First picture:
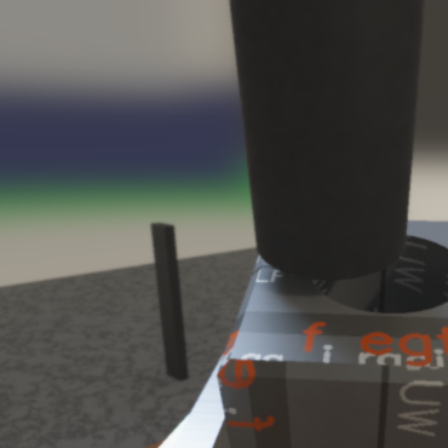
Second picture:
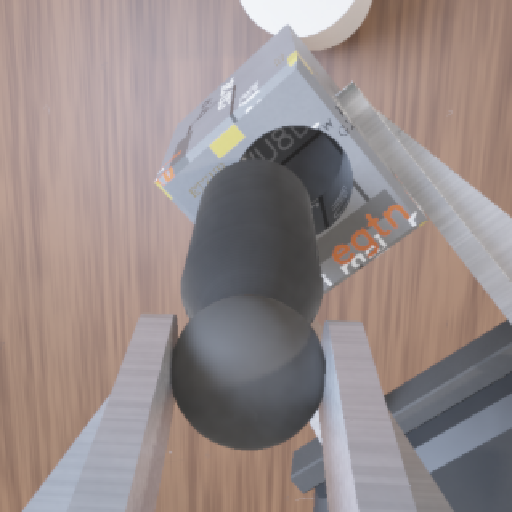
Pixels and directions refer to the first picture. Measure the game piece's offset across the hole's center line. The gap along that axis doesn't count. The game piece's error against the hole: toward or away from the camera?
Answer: Away

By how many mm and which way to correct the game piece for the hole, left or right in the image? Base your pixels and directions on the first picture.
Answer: 8 mm right

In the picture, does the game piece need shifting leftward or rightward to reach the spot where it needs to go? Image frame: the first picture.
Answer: It needs shifting rightward.

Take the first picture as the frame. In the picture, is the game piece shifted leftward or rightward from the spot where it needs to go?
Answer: It's shifted leftward.
